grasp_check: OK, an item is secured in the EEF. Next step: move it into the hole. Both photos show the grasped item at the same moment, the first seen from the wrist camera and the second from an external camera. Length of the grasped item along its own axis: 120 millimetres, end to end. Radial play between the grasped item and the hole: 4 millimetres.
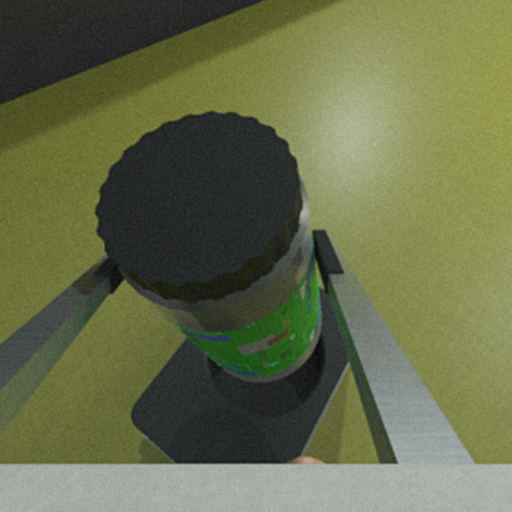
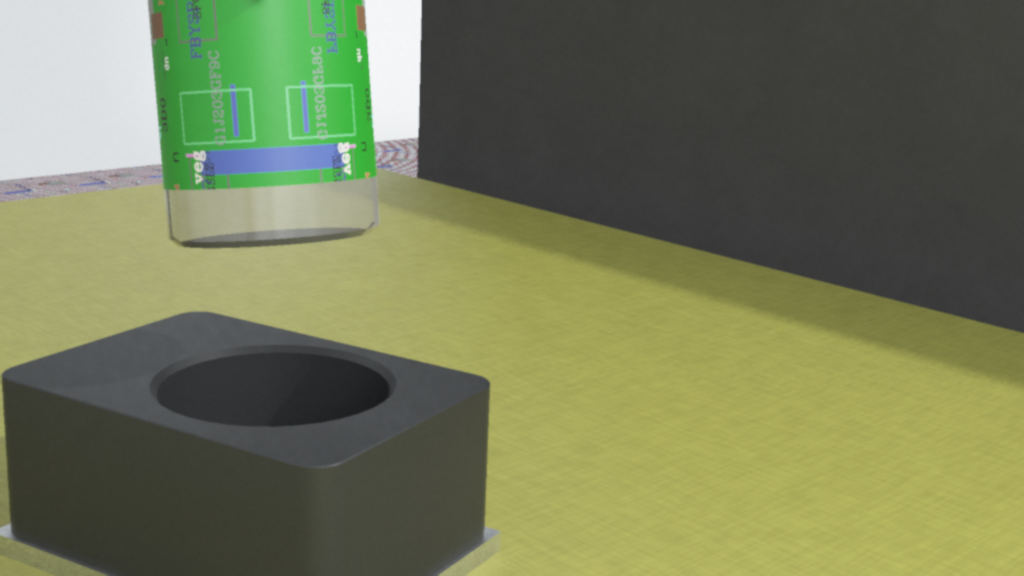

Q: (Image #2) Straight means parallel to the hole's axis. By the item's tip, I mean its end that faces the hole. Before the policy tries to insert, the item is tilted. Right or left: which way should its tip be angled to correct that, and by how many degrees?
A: Left, 4.0 degrees

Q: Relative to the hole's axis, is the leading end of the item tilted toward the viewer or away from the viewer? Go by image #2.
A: toward

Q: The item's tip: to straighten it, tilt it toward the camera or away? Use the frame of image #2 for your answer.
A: Away, by 8.8°.

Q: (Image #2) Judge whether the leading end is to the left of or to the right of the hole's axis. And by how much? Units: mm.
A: 1 mm right
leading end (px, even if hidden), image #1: (262, 318)
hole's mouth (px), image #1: (264, 348)
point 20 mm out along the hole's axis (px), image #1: (264, 336)
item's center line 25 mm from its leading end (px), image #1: (254, 301)
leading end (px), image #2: (275, 237)
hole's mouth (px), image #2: (274, 382)
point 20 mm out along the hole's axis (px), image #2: (274, 318)
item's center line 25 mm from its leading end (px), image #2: (269, 151)
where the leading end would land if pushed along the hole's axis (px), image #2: (276, 381)
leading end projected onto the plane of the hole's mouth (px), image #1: (262, 347)
